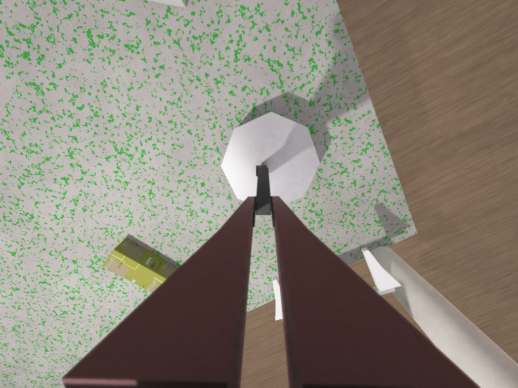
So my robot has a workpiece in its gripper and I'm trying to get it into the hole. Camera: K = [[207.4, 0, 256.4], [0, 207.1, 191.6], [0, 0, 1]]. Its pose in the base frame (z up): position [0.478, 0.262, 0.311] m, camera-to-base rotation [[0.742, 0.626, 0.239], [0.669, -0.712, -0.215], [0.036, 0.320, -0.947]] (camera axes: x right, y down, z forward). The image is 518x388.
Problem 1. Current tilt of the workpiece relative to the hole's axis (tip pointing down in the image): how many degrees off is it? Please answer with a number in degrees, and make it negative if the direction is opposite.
-5
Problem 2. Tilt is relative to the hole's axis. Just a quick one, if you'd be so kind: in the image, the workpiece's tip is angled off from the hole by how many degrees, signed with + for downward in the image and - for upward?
-5°
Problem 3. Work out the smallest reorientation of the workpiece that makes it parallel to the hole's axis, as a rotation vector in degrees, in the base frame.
[-6, -1, 0]
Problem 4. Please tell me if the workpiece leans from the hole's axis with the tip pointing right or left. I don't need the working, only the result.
Right
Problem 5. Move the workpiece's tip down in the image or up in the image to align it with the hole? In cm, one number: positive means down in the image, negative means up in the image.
0.00
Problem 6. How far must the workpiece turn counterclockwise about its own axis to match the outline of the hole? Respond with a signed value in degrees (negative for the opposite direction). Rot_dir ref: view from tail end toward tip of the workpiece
0
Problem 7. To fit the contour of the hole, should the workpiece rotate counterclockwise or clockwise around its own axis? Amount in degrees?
0 deg
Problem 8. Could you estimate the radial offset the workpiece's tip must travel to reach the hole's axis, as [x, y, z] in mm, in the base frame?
[-0.9, -0.9, 0.0]
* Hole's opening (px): (261, 170)
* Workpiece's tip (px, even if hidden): (263, 172)
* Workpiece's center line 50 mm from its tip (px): (263, 191)
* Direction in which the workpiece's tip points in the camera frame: [0.03, -0.40, 0.92]
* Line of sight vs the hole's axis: 13 deg
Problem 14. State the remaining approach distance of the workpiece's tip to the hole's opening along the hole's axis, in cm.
Unclear from nearly end-on: probably 0.00 to 2.20 cm. A look from the side would settle it.
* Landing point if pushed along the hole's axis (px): (262, 170)
